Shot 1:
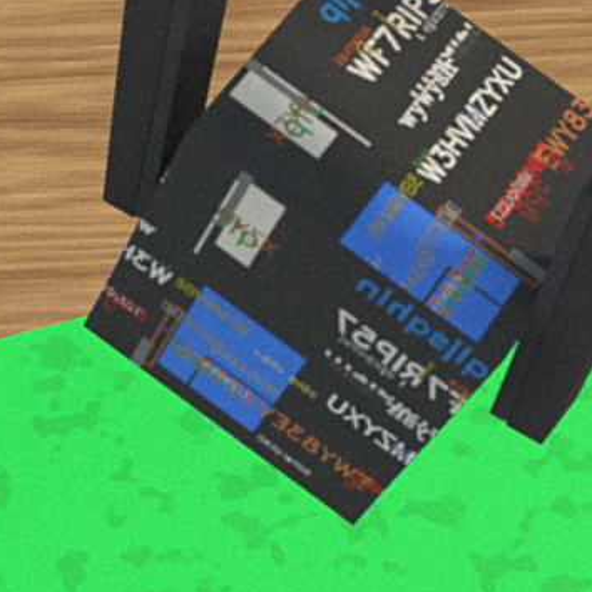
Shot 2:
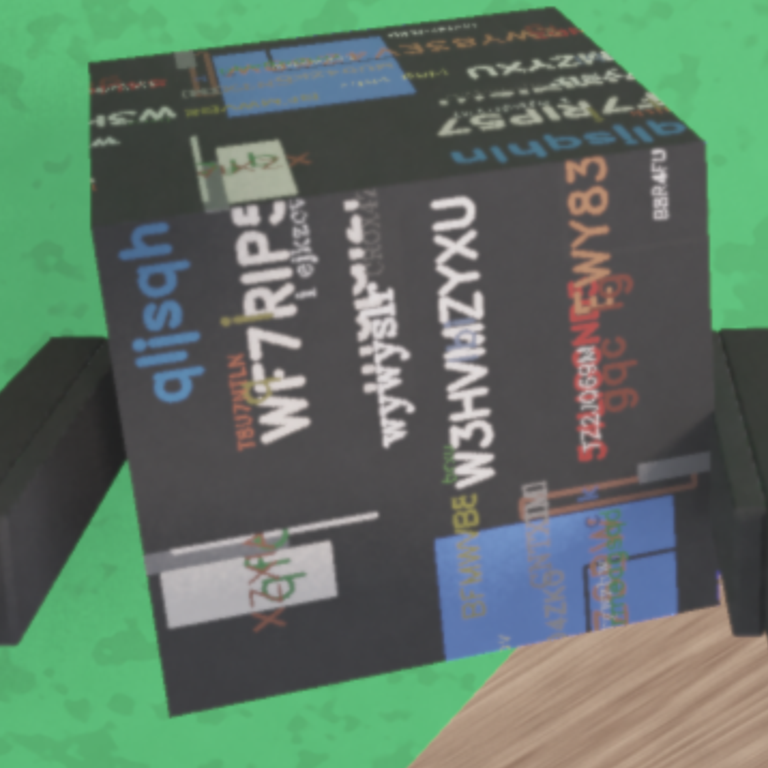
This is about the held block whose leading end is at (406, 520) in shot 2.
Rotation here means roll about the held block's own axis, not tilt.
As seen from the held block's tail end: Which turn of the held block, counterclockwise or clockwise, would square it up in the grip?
Clockwise
